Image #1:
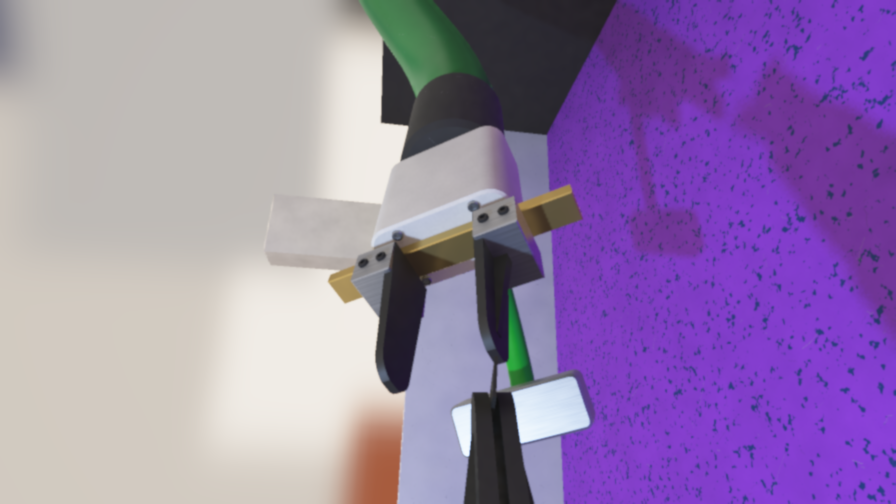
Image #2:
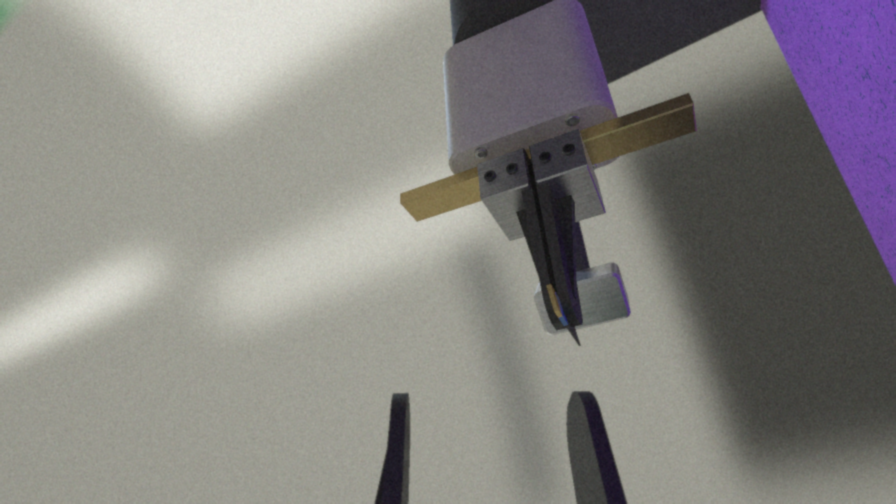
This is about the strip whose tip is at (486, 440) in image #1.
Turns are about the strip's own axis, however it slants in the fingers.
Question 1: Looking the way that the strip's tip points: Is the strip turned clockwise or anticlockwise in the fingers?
clockwise
